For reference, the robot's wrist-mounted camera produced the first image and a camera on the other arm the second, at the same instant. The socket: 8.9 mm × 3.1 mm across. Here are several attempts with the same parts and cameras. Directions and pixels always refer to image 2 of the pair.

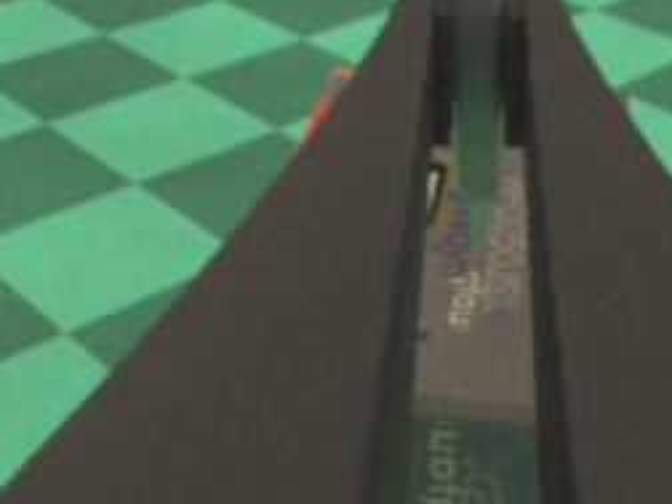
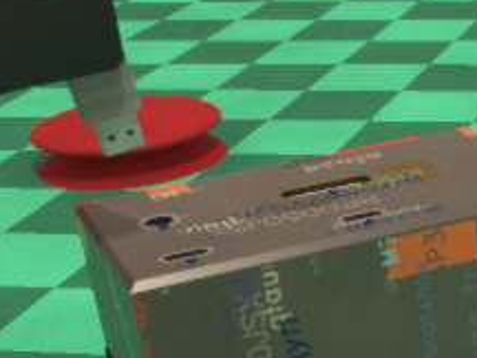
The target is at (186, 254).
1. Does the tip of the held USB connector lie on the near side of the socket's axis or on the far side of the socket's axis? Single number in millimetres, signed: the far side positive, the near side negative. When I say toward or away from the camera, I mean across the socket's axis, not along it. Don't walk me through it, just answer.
9.1
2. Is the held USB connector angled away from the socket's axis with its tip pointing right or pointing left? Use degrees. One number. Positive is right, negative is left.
7.4
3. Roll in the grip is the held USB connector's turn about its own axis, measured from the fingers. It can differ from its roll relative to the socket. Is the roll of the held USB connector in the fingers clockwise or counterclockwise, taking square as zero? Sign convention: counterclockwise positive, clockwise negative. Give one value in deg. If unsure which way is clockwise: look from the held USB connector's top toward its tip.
-3.3
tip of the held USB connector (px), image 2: (125, 150)

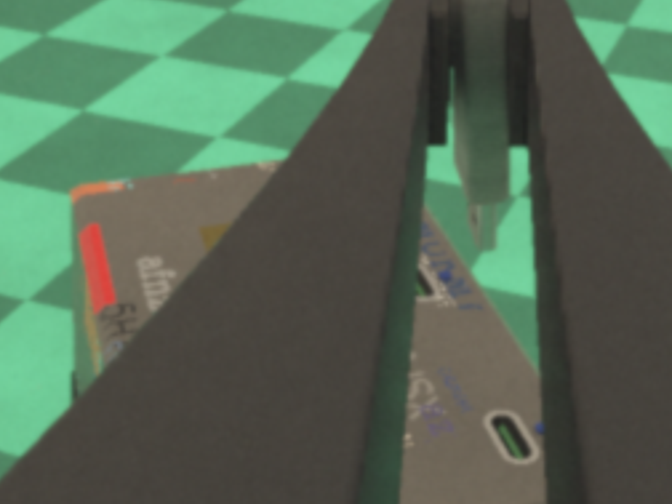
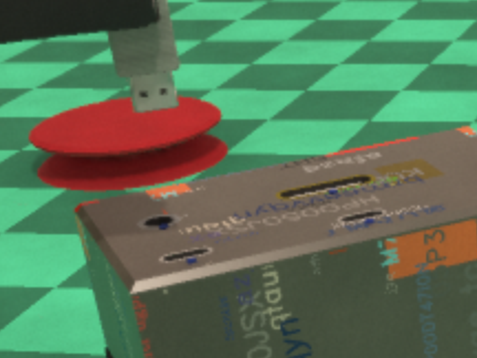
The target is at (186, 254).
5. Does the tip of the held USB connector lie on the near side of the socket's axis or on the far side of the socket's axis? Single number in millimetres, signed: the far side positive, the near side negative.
4.7
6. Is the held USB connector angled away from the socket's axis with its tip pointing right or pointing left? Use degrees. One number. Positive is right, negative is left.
0.7
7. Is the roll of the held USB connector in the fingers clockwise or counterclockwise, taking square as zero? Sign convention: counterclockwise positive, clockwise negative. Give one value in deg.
10.9
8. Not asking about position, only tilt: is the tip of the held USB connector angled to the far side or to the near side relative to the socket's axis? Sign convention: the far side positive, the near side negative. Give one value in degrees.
-3.3
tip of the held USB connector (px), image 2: (156, 109)

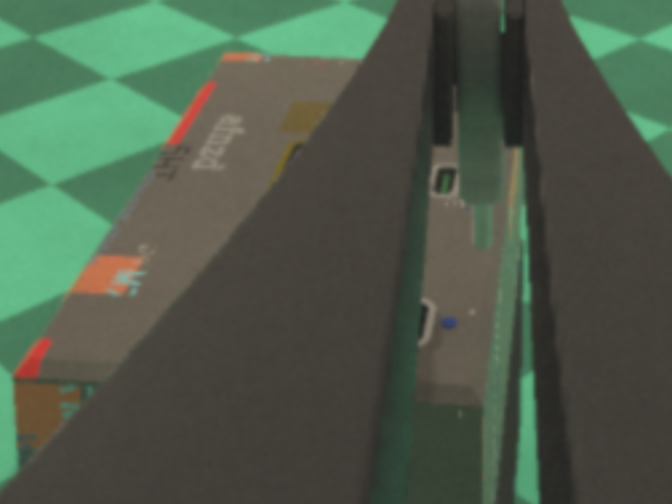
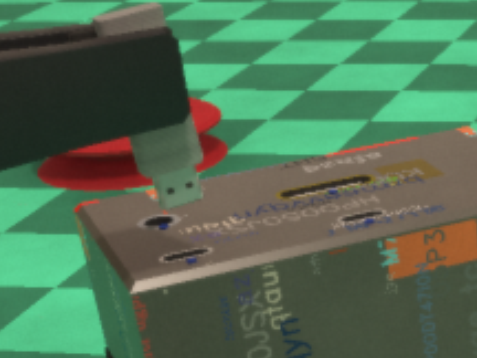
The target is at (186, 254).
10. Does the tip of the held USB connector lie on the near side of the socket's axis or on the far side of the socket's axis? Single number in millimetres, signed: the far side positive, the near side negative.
-8.2
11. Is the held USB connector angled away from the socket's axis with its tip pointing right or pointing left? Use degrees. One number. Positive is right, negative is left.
4.8
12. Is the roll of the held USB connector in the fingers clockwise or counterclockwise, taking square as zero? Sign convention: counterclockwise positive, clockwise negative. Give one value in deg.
0.1
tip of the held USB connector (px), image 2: (182, 203)

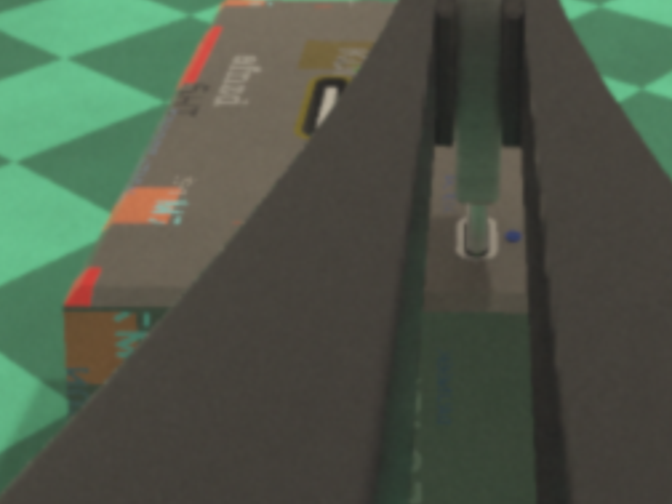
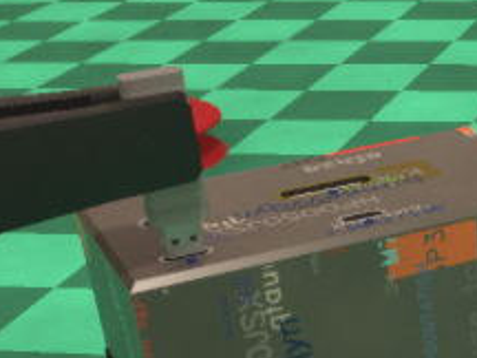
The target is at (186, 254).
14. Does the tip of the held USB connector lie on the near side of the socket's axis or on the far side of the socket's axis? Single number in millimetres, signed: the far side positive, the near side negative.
0.0
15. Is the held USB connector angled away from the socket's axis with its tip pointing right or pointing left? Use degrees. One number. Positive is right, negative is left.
0.0
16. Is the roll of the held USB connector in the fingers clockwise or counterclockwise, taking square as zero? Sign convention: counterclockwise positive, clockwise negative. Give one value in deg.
0.0
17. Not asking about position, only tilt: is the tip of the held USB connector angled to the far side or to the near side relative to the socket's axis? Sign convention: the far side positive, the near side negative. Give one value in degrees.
0.0
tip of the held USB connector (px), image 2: (186, 254)

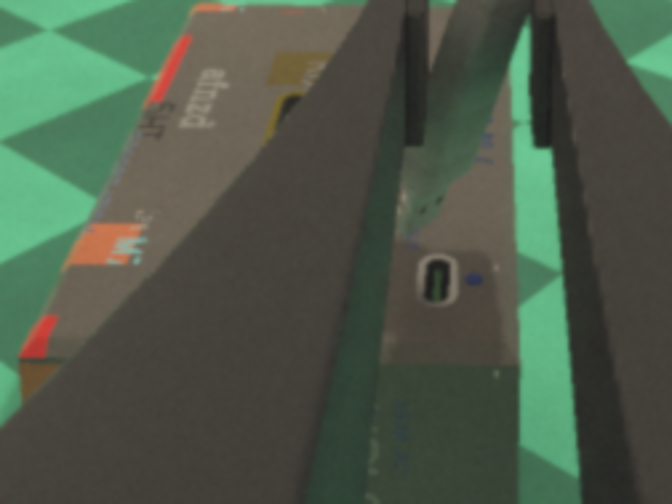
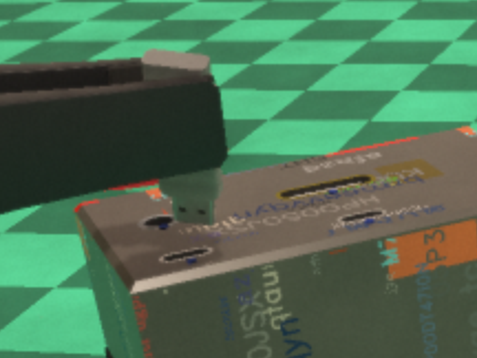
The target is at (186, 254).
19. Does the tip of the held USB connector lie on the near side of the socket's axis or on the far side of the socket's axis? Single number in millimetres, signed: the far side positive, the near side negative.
3.5
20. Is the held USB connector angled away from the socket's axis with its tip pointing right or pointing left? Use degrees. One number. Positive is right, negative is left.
-3.2
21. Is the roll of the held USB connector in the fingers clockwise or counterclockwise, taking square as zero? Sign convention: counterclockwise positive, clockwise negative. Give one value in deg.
-31.5
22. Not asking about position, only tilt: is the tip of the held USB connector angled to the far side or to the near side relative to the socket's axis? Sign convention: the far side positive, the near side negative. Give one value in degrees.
17.5
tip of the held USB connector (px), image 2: (195, 220)

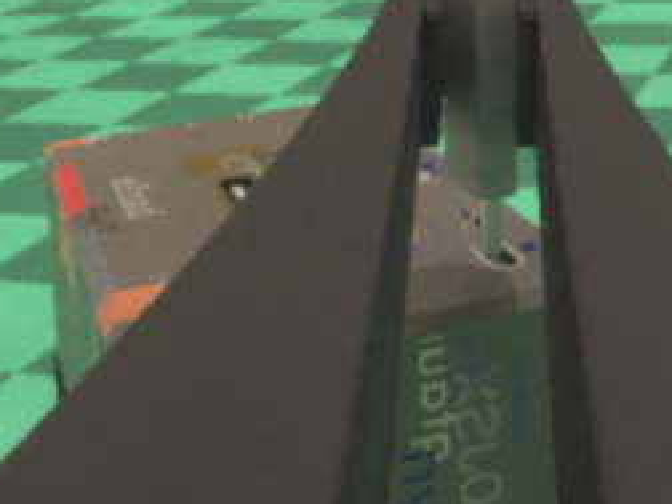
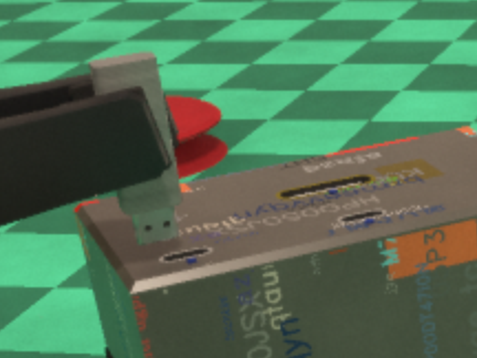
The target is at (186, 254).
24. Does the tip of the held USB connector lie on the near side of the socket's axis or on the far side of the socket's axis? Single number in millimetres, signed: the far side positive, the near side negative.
2.6
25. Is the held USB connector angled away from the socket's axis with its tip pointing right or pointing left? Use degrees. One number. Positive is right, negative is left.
-0.5
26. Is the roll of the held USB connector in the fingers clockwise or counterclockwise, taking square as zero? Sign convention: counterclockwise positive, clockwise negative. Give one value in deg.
23.9
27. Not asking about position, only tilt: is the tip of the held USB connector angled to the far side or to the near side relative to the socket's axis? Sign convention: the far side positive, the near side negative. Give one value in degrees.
2.5
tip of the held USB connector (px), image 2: (158, 239)
